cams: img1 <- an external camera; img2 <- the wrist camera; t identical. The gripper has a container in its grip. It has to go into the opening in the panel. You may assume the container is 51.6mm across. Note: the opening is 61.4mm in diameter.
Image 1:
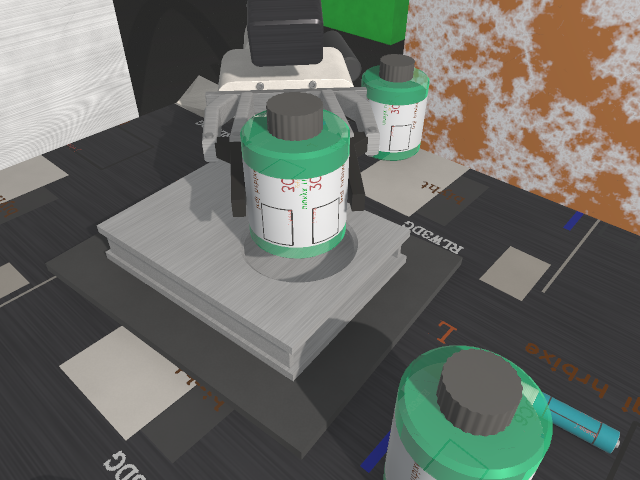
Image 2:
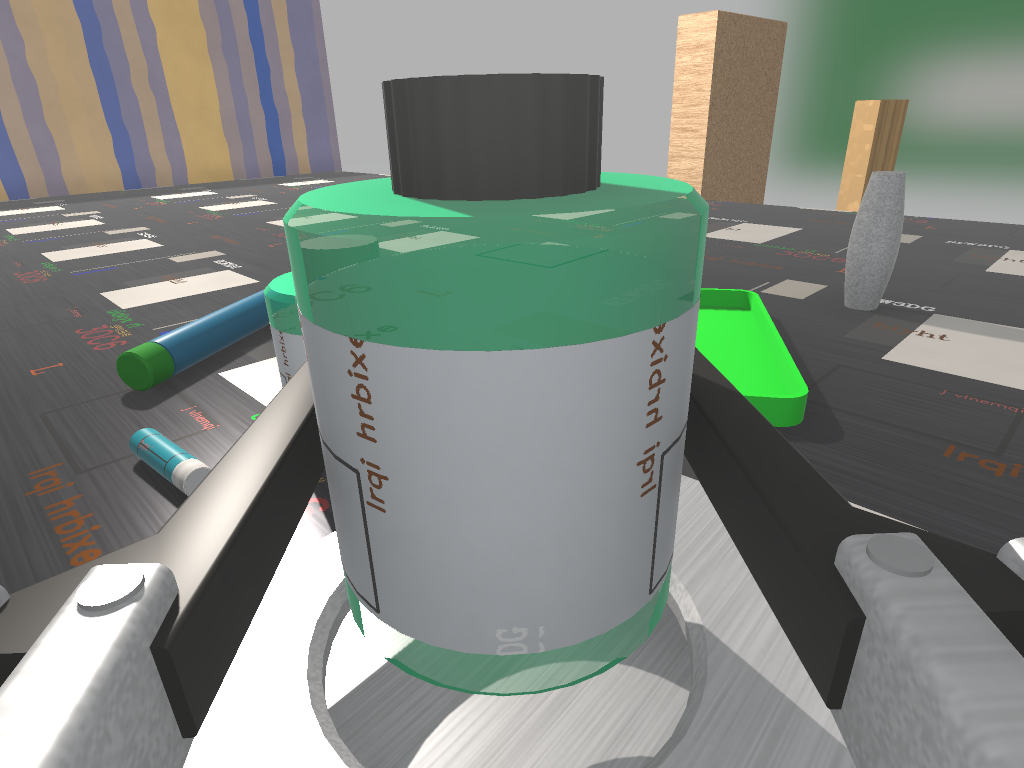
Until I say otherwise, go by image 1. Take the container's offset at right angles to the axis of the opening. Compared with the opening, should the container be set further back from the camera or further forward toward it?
Further back

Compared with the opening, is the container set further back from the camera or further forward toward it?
Further forward

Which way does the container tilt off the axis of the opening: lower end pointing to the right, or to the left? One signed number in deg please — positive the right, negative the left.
0
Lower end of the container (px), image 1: (298, 229)
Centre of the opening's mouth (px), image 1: (299, 241)
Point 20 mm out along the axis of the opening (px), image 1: (298, 212)
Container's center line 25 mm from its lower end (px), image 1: (296, 191)
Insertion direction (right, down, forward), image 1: [-0.01, 0.77, 0.64]
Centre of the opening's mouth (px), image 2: (507, 620)
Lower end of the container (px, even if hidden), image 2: (508, 568)
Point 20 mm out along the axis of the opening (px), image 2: (503, 523)
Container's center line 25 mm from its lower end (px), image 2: (504, 436)
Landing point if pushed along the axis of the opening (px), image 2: (510, 613)
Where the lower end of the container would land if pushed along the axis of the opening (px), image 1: (298, 243)

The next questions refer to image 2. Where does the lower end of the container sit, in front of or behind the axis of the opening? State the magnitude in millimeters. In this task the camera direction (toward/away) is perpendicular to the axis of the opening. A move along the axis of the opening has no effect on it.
2 mm behind

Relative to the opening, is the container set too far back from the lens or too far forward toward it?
Too far back from the lens, 2 mm.
